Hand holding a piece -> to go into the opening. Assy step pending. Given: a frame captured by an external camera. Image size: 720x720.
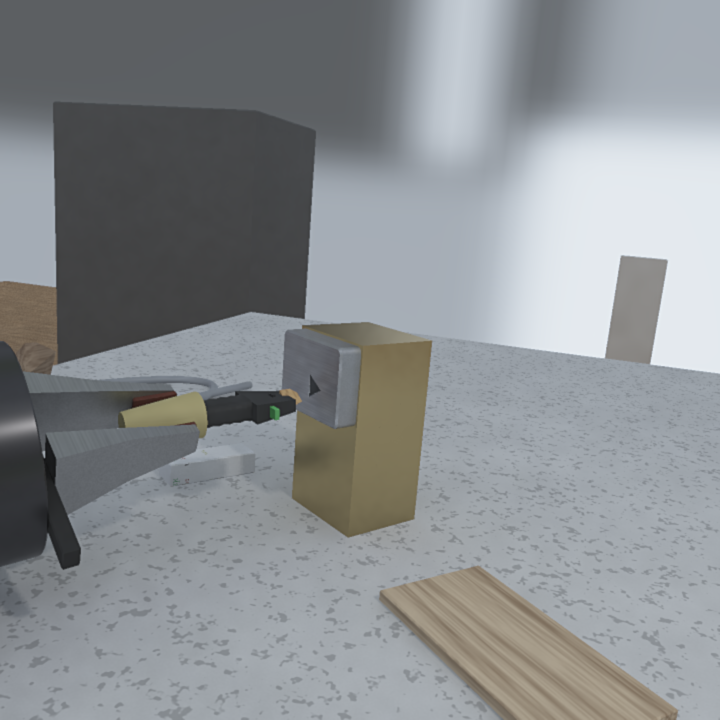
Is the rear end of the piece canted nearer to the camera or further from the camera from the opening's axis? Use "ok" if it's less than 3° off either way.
Further
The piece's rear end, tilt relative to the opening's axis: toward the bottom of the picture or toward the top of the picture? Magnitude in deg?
Down, 1°
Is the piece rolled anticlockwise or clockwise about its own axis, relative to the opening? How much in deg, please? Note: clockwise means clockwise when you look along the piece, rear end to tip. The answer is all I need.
Anticlockwise, 1°
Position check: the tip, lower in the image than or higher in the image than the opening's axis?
Lower
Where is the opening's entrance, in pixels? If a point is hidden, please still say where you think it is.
(312, 387)
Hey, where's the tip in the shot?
(298, 399)
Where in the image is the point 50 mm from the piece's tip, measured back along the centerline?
(196, 415)
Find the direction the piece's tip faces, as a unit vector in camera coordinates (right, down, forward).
[0.84, -0.11, 0.53]
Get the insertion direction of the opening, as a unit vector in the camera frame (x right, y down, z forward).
[0.79, -0.07, 0.60]
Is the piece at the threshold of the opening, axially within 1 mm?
No
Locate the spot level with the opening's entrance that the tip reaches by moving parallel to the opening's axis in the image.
(313, 397)
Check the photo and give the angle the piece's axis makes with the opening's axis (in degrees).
5°
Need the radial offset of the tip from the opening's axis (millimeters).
5 mm
